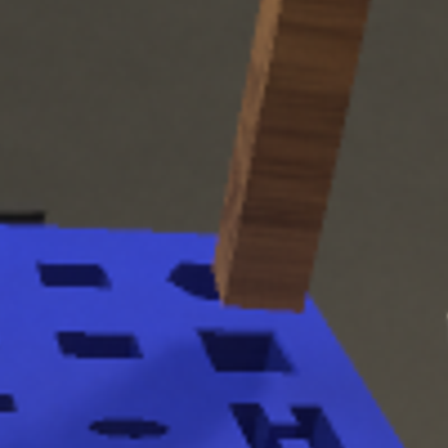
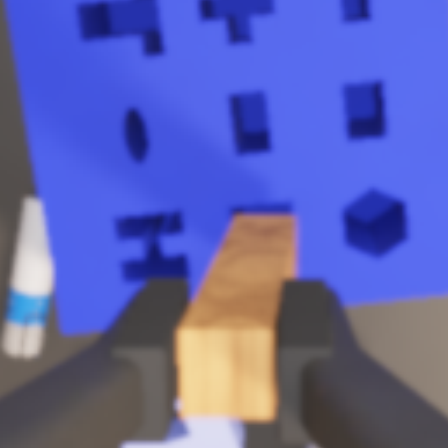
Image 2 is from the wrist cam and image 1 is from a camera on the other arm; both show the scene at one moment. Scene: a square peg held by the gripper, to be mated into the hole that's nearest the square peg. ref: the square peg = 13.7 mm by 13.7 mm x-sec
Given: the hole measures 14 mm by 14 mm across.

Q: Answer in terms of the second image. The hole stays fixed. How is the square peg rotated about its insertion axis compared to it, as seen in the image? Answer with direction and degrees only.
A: clockwise 6 degrees
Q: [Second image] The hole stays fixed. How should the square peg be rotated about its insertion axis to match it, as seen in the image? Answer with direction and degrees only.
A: counterclockwise 6 degrees
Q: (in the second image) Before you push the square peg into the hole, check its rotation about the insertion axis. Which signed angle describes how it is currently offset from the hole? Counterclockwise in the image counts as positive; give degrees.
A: -6°
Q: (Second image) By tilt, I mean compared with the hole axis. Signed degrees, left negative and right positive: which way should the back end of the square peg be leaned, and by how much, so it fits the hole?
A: +2°
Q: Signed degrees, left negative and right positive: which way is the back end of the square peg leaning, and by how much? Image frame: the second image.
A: -2°
